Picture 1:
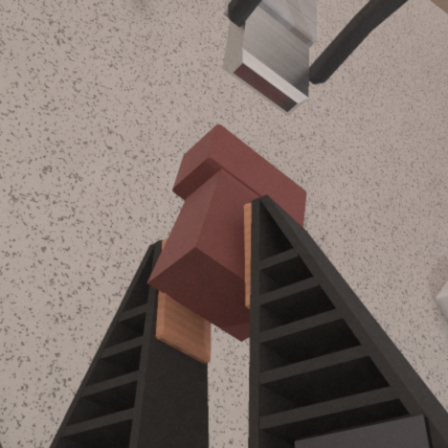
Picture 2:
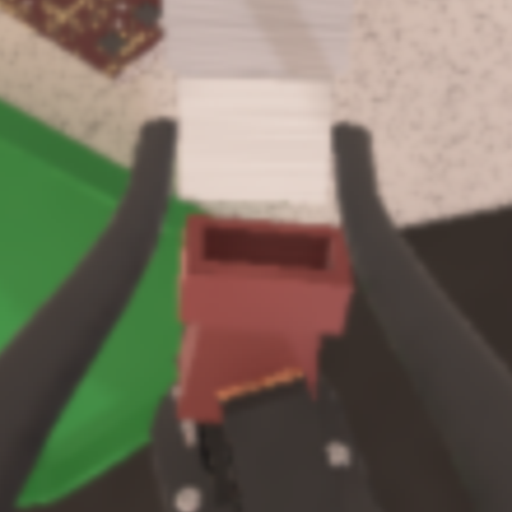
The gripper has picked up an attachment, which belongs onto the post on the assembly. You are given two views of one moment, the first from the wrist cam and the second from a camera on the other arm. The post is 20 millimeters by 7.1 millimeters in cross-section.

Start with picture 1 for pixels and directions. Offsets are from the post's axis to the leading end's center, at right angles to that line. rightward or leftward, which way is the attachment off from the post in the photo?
leftward
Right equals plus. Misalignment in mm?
-2.8 mm
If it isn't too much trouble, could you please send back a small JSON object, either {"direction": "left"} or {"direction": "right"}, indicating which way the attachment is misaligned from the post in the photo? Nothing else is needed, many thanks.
{"direction": "left"}
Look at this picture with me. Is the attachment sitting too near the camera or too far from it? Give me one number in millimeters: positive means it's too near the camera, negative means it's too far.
-8.2 mm
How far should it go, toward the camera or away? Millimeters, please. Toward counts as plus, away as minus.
+8.2 mm
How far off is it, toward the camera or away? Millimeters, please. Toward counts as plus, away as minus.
-8.2 mm
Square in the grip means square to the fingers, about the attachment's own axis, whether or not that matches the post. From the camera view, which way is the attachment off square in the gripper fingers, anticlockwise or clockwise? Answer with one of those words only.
anticlockwise
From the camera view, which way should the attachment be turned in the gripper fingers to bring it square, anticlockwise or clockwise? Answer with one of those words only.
clockwise
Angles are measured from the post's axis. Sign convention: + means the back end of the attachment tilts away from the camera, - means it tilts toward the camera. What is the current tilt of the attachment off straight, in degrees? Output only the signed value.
-3
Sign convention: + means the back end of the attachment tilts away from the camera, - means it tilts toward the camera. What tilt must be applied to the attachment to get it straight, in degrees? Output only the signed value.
+3
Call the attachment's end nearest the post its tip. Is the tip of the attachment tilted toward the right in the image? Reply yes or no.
yes
